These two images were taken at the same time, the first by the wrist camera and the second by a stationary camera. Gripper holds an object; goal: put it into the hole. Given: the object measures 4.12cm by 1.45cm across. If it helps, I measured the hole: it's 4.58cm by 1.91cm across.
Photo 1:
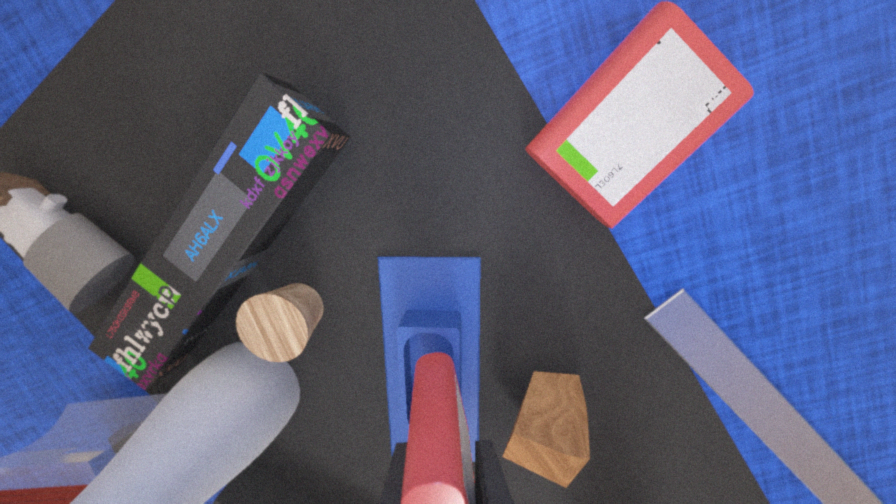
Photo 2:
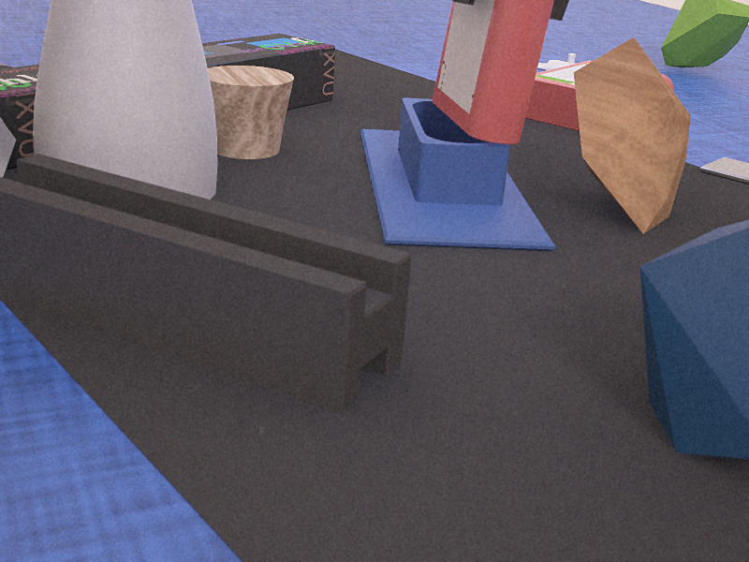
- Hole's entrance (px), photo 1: (429, 386)
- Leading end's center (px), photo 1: (442, 399)
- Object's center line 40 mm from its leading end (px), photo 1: (444, 492)
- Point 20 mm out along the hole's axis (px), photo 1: (421, 422)
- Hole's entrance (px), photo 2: (452, 120)
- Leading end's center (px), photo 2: (473, 120)
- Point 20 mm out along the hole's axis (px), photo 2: (459, 48)
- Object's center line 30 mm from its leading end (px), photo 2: (498, 10)
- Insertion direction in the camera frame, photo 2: [-0.07, 0.92, 0.40]
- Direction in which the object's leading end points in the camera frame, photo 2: [-0.18, 0.90, 0.39]
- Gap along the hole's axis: 0.14 cm
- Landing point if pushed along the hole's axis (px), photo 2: (473, 125)
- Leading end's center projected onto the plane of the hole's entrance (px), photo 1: (443, 396)

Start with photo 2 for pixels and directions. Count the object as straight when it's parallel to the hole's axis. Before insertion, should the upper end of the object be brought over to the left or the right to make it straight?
left

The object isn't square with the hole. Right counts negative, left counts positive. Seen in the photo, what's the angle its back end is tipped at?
-6°

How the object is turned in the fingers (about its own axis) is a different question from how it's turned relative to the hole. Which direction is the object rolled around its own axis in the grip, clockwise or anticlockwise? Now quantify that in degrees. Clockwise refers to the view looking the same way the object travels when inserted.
Anticlockwise, 11°

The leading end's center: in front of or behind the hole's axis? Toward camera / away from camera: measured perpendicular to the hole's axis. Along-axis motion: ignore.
In front

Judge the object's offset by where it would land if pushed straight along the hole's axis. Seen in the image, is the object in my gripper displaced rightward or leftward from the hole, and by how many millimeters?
Rightward, 5.9 mm

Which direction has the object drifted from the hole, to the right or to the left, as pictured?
It has drifted to the right.

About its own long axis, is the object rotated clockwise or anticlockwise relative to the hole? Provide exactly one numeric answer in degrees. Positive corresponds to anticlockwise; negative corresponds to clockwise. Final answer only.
11

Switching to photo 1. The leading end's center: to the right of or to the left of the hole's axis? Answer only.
Right

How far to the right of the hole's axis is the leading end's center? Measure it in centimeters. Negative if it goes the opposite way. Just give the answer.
0.59

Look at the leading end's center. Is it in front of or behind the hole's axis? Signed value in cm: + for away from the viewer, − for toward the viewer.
0.35

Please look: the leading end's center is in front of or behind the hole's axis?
Behind
